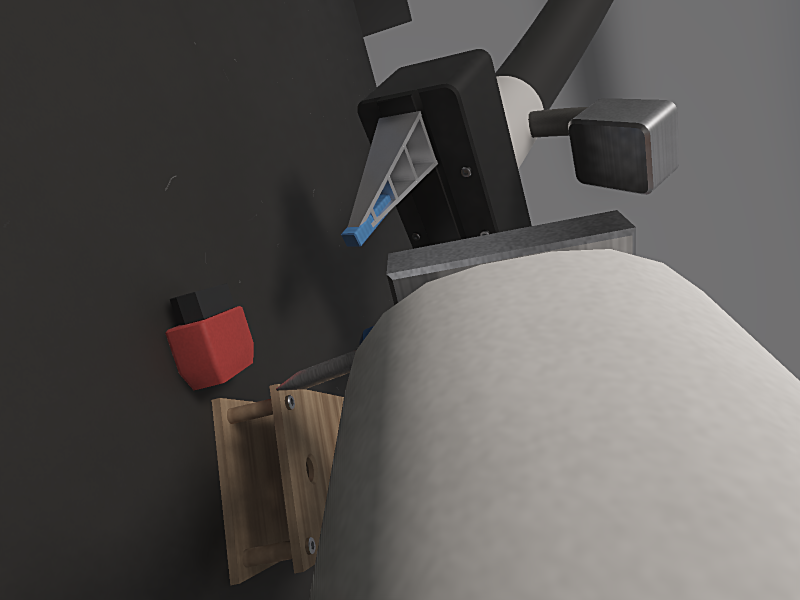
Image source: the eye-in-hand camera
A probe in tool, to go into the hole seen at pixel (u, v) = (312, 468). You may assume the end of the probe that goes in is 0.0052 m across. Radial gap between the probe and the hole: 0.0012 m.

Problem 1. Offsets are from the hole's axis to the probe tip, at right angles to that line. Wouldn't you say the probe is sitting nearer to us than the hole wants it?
Yes
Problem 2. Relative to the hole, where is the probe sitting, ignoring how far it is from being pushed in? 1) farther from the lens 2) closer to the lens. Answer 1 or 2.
2
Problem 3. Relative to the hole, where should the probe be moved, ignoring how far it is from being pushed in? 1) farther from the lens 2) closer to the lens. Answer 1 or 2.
1
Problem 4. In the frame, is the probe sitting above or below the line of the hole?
Above
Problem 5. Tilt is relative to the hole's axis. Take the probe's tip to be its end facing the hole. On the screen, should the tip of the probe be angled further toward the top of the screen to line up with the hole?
Yes
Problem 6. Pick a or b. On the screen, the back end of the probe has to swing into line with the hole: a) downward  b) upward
a
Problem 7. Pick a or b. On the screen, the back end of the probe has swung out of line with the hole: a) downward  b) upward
b
